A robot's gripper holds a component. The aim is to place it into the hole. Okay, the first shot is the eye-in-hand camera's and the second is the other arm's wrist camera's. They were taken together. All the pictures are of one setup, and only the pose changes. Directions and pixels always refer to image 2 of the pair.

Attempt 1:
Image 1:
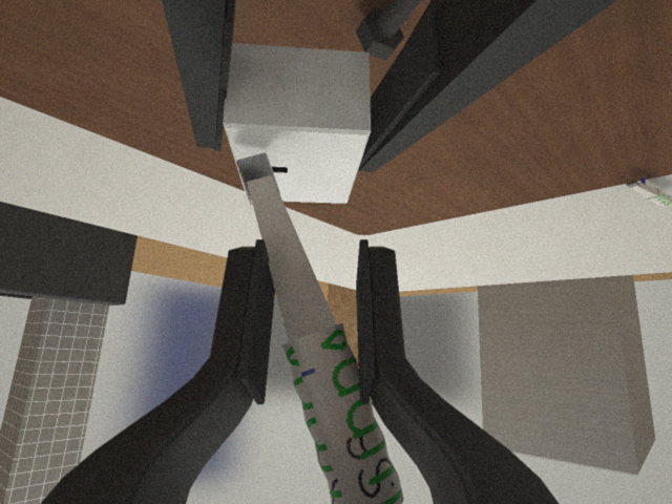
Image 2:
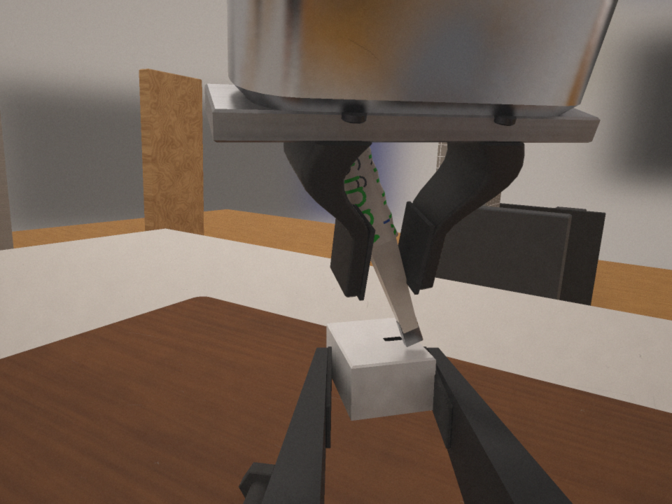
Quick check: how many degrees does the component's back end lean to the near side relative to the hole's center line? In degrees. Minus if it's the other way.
8

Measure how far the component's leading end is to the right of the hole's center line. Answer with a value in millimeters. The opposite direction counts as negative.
6.1

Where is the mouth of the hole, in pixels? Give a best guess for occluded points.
[393, 338]

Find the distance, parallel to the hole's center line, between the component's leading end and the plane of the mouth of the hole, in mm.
2.3 mm

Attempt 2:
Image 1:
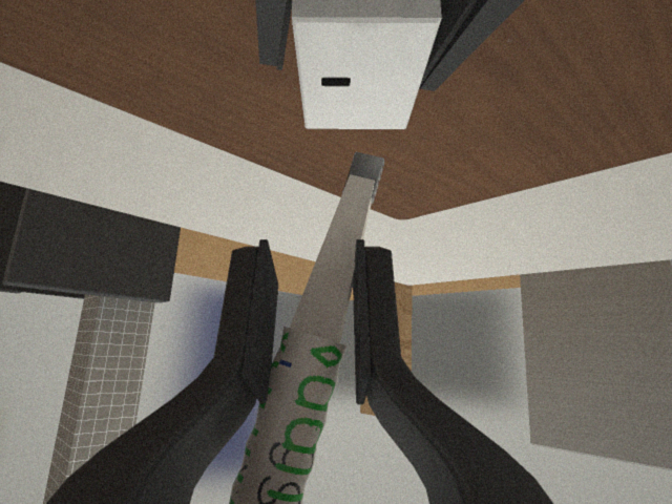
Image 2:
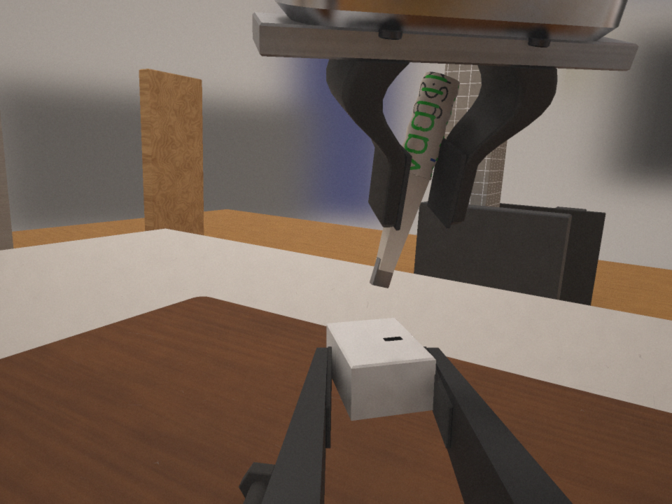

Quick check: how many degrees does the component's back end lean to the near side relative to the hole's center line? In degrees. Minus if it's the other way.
-6

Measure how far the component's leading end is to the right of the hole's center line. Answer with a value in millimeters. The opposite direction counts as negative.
-4.5

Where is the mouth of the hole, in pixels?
[393, 338]

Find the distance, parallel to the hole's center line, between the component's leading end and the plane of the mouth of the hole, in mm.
18.4 mm

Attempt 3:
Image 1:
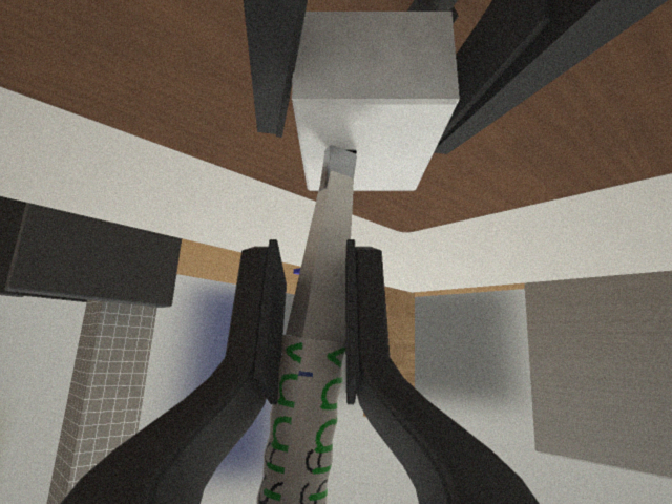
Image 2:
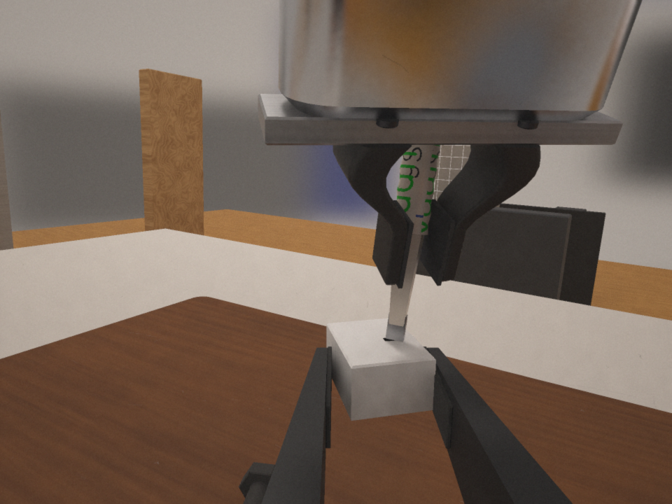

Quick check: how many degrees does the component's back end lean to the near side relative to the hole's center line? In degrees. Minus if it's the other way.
-6

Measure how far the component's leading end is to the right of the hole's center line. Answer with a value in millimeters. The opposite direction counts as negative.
0.6

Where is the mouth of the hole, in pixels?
[393, 338]

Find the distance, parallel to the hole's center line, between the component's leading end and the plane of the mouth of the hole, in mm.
0.7 mm

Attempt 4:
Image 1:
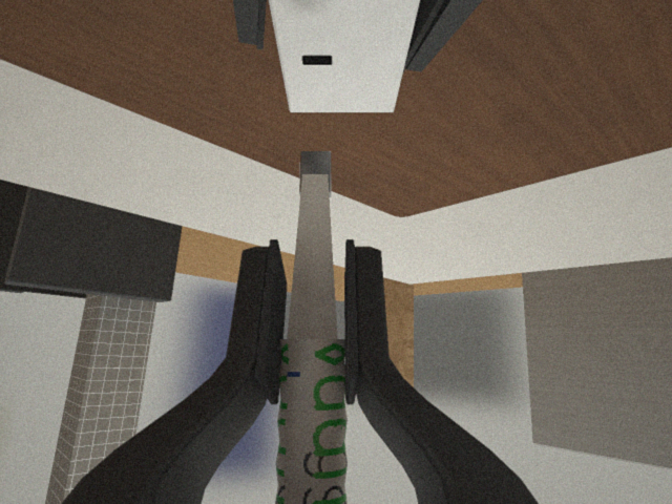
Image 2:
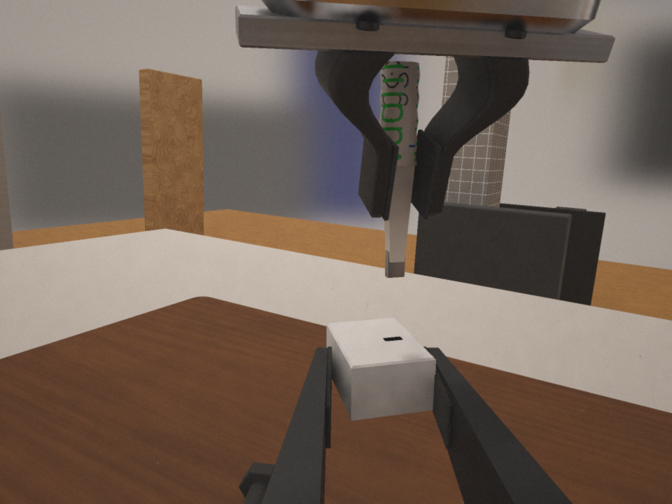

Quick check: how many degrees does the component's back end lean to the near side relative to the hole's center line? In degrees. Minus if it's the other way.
0

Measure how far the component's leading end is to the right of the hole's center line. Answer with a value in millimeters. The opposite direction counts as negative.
0.0

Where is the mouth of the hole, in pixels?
[393, 338]

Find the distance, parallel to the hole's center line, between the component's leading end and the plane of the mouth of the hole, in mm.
19.7 mm
